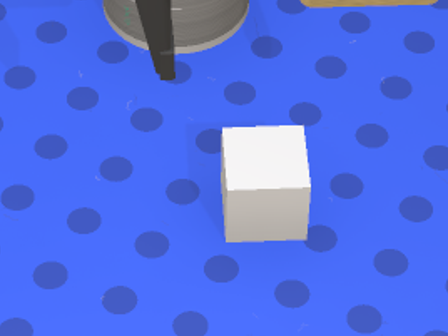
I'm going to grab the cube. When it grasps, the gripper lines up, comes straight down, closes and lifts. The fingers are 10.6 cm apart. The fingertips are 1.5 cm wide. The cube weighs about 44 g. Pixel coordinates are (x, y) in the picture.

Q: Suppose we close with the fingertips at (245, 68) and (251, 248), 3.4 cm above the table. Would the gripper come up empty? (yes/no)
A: no
